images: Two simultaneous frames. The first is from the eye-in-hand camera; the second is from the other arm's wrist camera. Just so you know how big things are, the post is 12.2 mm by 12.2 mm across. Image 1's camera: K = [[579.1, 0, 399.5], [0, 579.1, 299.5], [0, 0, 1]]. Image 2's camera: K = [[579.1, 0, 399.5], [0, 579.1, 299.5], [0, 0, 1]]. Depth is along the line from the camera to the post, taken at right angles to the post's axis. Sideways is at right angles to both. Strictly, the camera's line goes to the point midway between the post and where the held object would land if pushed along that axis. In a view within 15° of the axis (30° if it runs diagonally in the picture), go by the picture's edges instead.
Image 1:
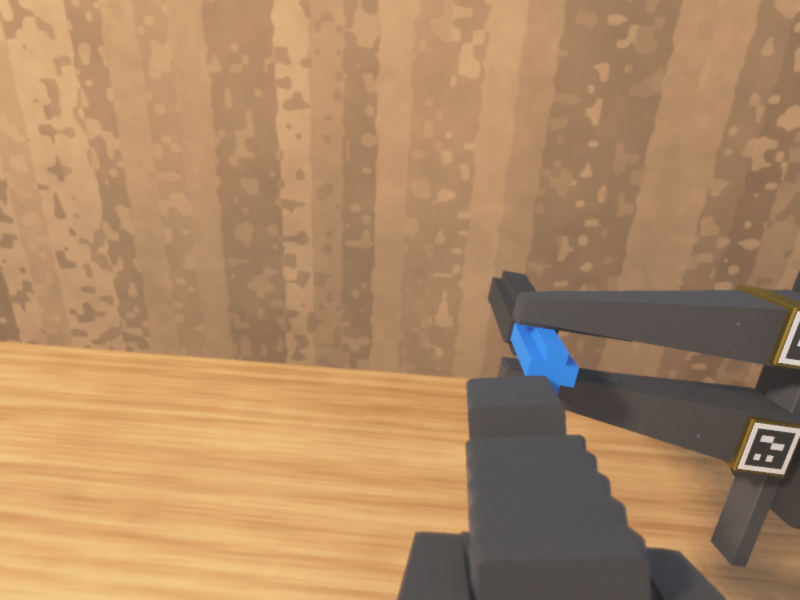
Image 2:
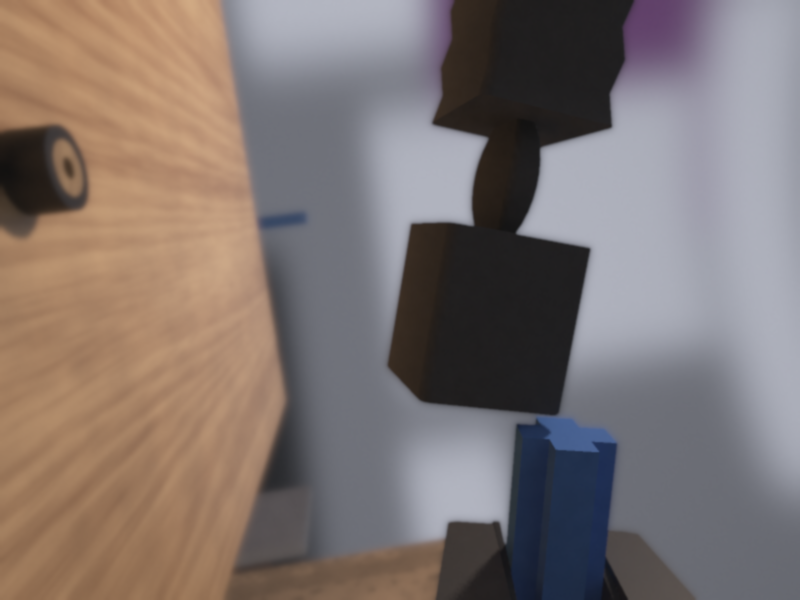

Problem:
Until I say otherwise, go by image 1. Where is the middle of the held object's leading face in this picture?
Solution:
(508, 415)
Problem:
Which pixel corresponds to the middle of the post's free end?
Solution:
(552, 373)
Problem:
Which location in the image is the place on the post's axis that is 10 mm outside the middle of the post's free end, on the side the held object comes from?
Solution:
(560, 389)
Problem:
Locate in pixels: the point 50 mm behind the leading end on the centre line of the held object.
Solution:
(535, 514)
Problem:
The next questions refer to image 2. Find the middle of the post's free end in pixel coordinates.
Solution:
(565, 432)
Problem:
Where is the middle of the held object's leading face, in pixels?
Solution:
(466, 389)
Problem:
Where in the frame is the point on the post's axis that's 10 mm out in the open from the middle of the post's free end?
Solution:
(572, 359)
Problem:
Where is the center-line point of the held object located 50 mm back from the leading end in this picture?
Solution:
(528, 44)
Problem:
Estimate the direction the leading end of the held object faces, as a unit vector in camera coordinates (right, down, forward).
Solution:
[-0.16, 0.98, 0.08]
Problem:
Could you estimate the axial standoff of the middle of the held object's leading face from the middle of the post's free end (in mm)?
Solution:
2.5 mm
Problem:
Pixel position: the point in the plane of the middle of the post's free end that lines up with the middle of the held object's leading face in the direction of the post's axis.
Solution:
(465, 406)
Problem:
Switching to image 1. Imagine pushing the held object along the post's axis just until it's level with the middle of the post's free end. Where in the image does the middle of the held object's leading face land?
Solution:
(507, 411)
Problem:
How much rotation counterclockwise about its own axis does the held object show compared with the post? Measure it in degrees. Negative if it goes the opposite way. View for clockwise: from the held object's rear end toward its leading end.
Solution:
15
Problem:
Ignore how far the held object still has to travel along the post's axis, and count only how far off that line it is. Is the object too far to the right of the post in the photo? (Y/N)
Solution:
N
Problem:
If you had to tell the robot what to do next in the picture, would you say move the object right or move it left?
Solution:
I'd say move it right.
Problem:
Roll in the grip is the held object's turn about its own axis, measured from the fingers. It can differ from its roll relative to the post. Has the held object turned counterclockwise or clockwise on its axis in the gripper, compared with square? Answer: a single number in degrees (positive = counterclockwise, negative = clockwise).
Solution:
8
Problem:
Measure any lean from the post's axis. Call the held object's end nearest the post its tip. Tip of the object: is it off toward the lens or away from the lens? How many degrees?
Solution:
Away from the lens, 7°
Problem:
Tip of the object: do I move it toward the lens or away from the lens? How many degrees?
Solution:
Toward the lens, 7°
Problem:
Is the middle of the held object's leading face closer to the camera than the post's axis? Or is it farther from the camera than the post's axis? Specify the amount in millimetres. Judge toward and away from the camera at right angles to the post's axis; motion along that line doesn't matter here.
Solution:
farther, 5.8 mm
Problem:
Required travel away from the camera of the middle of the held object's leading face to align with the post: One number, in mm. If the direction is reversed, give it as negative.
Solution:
-5.8
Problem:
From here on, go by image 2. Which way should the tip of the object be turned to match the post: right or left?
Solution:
Right
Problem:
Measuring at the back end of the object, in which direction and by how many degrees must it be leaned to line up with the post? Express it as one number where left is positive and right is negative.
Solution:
+6°
